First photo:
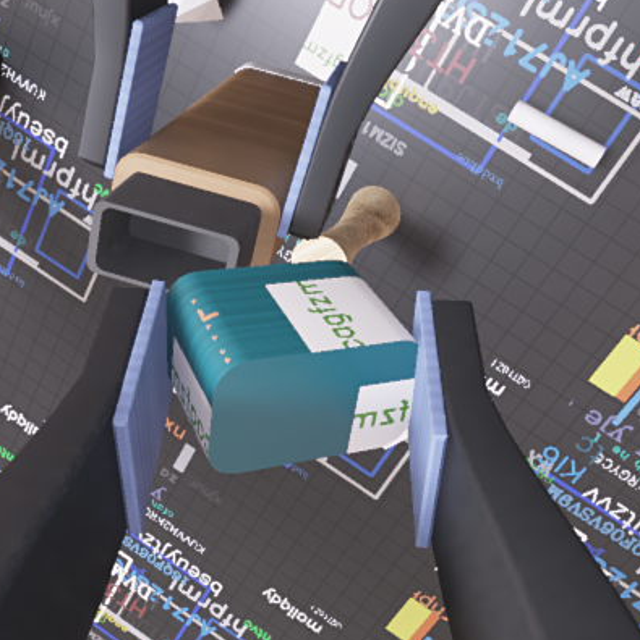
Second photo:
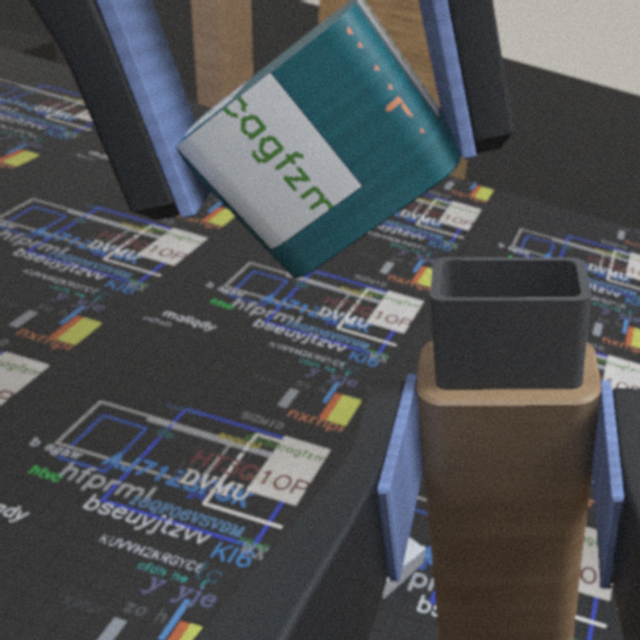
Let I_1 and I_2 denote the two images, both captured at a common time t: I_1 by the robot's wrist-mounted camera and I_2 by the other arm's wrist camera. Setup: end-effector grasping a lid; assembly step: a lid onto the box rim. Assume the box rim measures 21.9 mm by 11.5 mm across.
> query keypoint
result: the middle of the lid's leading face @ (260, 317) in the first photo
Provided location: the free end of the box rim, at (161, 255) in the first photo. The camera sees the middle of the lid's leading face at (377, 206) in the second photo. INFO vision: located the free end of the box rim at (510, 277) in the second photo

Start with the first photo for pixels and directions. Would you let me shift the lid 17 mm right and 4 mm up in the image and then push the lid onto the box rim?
No. That move goes the wrong way. Swing the lid's back end 32 degrees left and 9 degrees up in the image, pivoting on its leading end. Twist it 6 degrees clockwise, as seen from its back end. Shift the lid 17 mm left and 4 mm up in the image. Then slide it straight on.
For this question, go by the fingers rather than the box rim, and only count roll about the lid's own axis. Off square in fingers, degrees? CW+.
+6°
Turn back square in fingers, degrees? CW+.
-6°
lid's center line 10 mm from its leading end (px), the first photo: (287, 359)
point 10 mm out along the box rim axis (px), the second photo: (511, 211)
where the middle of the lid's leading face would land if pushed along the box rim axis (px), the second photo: (385, 278)
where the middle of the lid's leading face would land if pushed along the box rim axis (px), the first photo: (276, 286)
